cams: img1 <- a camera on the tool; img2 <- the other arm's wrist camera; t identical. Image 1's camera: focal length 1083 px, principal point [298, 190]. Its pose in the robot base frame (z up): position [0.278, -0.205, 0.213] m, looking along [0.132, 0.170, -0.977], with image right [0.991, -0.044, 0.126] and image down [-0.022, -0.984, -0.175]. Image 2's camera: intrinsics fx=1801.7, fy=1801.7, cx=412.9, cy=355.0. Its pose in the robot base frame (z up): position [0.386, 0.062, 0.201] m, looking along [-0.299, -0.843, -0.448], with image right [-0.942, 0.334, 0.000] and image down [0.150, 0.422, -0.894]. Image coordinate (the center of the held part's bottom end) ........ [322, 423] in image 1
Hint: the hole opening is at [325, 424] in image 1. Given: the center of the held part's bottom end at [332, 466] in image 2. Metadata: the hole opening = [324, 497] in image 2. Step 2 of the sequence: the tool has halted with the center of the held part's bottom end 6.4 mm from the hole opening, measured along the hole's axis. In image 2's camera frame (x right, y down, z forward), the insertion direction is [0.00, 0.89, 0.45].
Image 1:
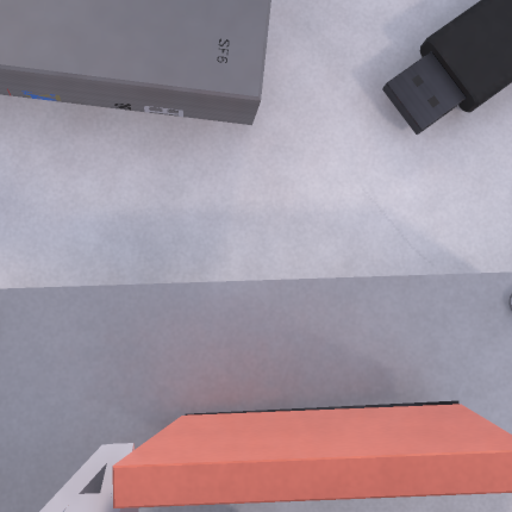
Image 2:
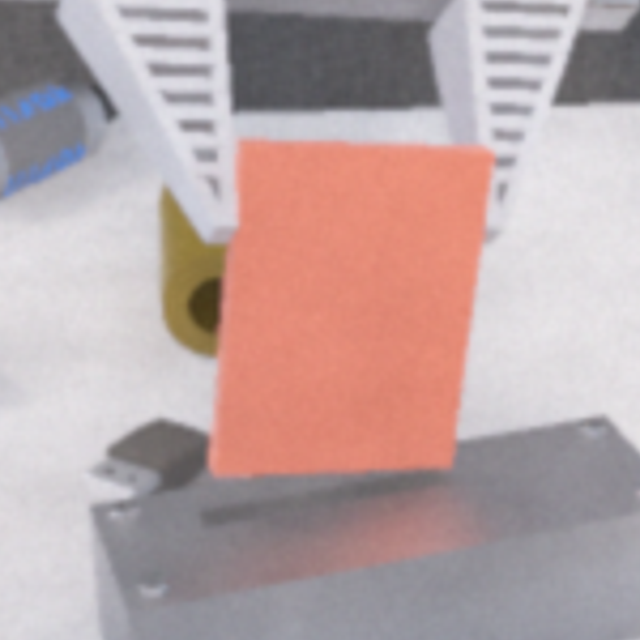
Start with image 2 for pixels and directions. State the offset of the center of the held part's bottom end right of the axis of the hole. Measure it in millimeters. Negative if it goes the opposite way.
+1.6
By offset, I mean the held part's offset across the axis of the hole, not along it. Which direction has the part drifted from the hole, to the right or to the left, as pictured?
It has drifted to the right.
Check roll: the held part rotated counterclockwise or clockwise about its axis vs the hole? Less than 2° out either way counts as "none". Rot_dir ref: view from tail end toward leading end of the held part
none
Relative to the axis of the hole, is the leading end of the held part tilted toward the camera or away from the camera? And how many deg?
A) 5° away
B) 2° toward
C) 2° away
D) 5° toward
D
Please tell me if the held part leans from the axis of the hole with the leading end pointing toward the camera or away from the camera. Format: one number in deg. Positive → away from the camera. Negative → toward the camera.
-5
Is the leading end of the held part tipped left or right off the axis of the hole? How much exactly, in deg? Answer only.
left, 7°
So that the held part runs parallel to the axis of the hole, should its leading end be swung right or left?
right
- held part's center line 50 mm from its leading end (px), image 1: [323, 465]
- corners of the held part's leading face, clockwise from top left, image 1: [182, 415], [461, 404], [462, 432], [183, 443]
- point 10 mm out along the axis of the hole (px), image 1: [334, 427]
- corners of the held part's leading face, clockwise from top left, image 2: [208, 466], [443, 457], [451, 467], [214, 477]
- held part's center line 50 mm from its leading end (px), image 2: [361, 206]
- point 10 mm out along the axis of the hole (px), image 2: [323, 450]
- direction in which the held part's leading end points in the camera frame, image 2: [-0.12, 0.93, 0.35]
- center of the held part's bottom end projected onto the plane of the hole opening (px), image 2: [333, 496]
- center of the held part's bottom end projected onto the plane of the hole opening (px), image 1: [316, 422]
